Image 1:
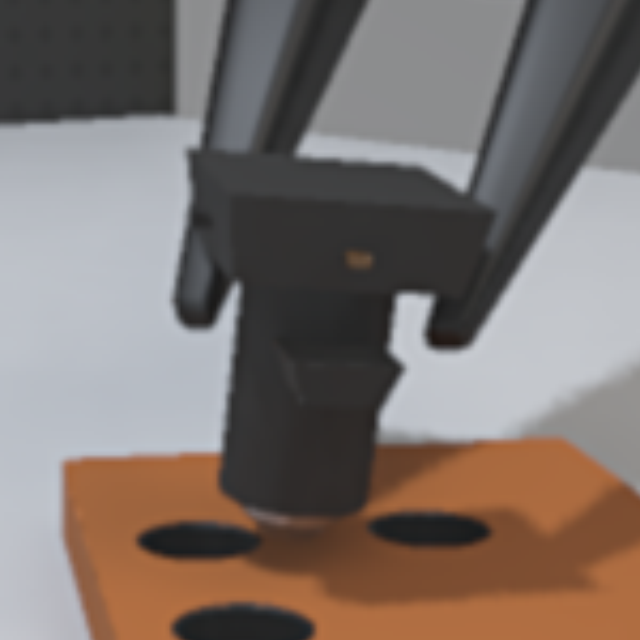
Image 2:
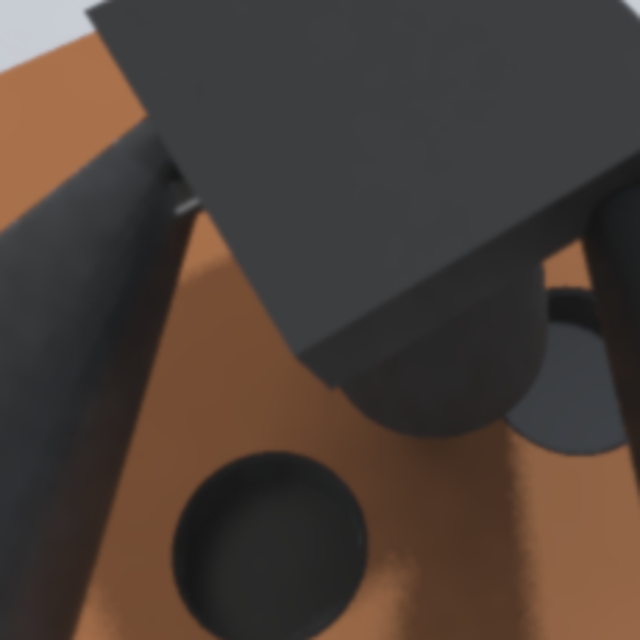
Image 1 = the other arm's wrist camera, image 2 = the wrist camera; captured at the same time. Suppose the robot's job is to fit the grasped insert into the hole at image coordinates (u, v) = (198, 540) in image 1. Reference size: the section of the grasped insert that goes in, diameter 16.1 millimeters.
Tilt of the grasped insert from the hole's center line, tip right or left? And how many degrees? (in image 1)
left, 6°
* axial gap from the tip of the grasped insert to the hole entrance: 3.4 mm
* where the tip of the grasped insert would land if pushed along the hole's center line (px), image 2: (440, 372)
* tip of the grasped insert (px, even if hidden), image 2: (441, 358)
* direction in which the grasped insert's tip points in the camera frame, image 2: [0.11, 0.65, 0.75]
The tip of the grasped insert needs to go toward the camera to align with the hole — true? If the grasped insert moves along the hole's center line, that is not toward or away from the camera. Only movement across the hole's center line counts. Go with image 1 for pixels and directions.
no
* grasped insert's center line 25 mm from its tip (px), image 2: (419, 237)
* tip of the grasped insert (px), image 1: (287, 529)
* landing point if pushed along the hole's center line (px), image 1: (287, 550)
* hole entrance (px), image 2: (573, 367)
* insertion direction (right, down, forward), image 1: [0.00, 0.95, 0.31]
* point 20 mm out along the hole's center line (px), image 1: (198, 415)
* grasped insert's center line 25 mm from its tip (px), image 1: (308, 371)
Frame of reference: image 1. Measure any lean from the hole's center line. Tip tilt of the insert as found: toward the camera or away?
As found, the tip is tilted 2° away from the camera.
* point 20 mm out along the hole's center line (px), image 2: (592, 276)
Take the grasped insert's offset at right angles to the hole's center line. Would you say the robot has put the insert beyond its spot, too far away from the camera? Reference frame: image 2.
No
